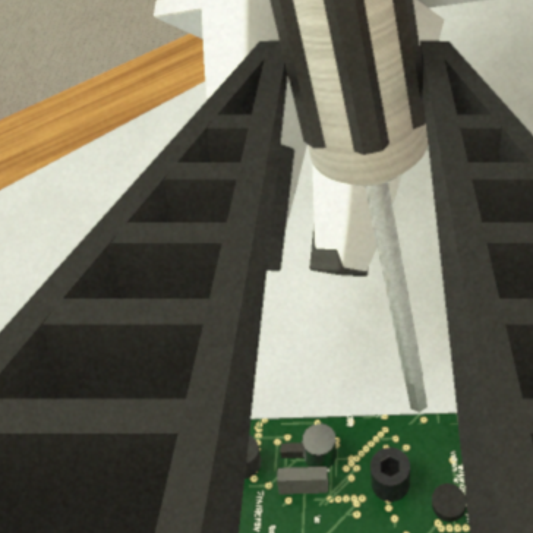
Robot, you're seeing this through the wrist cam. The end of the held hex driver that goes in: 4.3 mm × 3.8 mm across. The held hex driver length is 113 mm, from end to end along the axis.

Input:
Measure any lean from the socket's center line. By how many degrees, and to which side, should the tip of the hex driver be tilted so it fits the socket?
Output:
7° to the left
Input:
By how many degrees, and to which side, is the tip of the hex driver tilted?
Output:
7° to the right
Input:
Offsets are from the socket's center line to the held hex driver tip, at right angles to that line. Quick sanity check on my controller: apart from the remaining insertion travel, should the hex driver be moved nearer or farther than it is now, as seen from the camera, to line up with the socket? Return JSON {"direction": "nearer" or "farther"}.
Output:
{"direction": "nearer"}
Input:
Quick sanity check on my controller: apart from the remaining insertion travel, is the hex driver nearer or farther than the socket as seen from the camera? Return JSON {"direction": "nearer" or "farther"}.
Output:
{"direction": "farther"}
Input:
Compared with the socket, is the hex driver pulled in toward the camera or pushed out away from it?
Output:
Pushed out
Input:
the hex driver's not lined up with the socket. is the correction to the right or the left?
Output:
to the left
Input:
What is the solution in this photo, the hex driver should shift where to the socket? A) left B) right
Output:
A
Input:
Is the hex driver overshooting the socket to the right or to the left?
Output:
right
